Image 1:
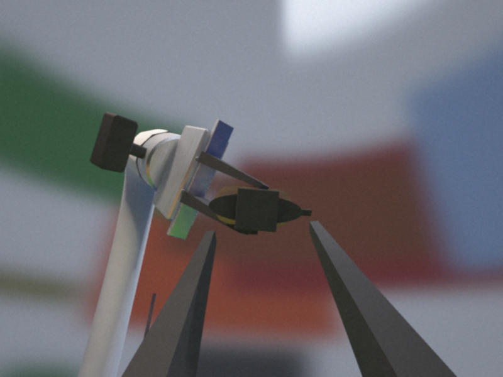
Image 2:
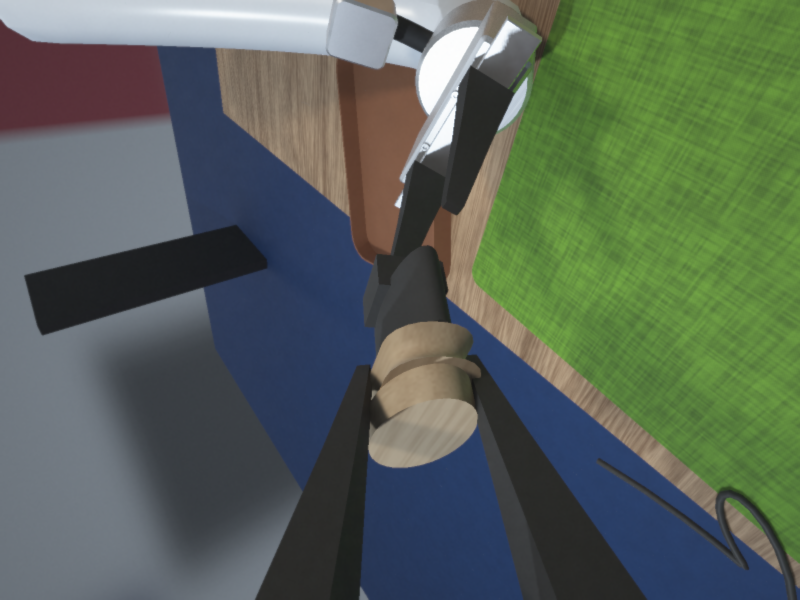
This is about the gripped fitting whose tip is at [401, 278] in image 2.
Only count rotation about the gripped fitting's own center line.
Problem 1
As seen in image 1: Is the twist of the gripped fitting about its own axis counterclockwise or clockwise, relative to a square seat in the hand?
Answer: Counterclockwise
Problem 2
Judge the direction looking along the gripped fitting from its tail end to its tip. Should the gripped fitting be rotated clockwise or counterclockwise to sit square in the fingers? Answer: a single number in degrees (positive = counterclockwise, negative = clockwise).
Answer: 19
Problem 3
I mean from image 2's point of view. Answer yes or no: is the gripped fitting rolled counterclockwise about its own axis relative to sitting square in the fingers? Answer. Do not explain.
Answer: No
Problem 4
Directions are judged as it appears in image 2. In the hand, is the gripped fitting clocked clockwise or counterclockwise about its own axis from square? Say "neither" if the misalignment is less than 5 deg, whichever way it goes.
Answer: Clockwise
